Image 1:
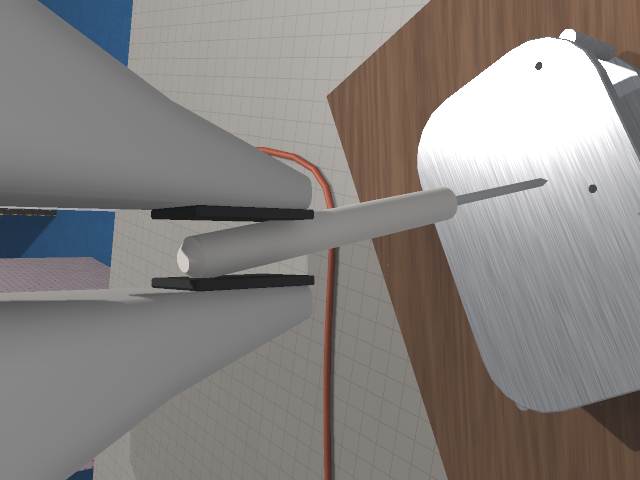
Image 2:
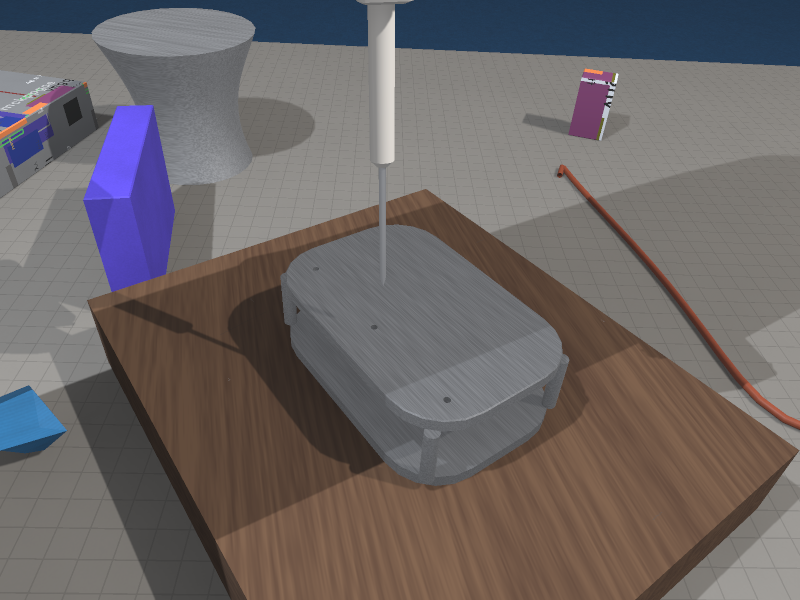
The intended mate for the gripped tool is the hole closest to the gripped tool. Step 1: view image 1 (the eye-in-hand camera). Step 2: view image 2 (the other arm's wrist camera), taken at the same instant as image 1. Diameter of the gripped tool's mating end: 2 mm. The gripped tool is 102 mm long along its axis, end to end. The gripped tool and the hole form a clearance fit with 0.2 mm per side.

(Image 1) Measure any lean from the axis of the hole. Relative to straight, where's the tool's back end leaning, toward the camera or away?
It's leaning toward the camera.
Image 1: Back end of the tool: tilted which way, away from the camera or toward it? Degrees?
Toward the camera, 2°
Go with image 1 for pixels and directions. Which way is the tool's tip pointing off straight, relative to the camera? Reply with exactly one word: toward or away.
away
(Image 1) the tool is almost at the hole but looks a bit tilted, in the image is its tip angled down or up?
its tip is angled up.
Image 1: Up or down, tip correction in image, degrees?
Down 10°
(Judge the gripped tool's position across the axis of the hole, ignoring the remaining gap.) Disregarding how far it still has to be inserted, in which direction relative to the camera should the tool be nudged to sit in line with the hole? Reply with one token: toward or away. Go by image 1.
toward
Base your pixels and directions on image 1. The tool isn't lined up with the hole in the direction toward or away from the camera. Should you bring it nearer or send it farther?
Nearer
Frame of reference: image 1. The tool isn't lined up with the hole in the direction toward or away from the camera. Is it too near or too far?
Too far
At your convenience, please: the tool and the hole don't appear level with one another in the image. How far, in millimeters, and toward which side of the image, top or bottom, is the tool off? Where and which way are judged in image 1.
Toward the top, 1 mm
